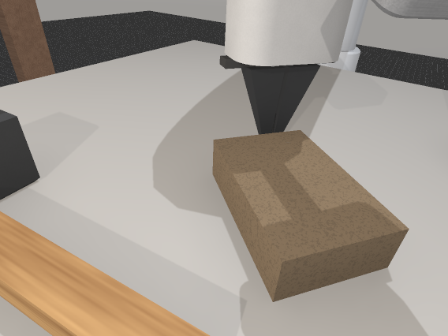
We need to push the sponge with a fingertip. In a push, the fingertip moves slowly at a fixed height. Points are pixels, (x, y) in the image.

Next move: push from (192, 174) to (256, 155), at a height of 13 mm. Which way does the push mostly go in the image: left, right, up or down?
right

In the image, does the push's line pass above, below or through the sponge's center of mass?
Above it

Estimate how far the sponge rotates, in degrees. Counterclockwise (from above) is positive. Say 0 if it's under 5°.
-31
